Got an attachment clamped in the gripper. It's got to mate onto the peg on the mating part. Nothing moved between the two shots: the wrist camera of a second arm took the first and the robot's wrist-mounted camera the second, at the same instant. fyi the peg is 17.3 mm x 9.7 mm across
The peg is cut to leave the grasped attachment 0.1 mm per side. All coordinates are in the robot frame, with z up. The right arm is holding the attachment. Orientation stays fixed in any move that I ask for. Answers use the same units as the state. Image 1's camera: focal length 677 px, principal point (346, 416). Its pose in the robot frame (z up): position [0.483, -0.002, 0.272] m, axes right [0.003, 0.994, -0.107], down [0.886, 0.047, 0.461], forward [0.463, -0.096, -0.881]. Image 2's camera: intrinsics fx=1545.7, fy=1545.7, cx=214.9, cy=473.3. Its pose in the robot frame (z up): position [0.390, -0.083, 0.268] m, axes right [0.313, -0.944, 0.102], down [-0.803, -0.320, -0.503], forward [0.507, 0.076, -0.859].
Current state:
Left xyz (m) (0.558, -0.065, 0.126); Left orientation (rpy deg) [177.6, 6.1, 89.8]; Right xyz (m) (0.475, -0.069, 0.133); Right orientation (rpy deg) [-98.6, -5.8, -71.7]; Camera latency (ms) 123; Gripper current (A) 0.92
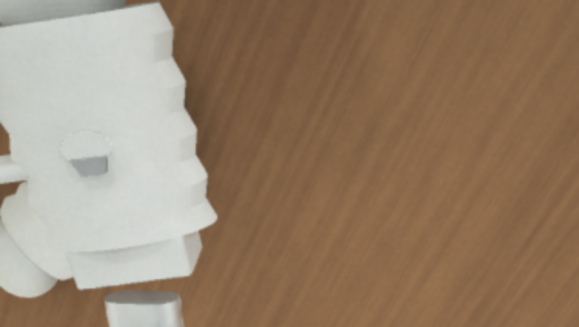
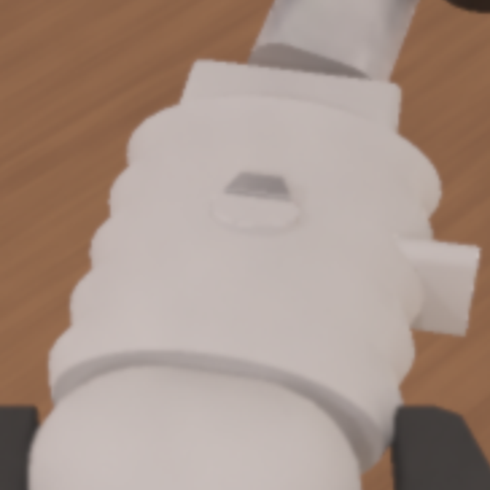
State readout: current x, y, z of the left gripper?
(0.558, -0.065, 0.126)
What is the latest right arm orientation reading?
[-98.6, -5.8, -71.7]
